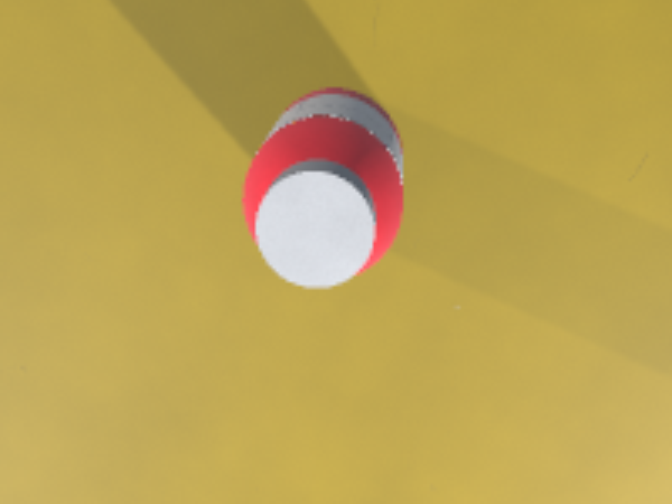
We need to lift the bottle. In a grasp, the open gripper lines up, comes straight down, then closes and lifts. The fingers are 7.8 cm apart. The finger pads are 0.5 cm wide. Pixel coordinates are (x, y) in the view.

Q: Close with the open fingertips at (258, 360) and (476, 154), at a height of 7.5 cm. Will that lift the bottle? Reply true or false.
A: false
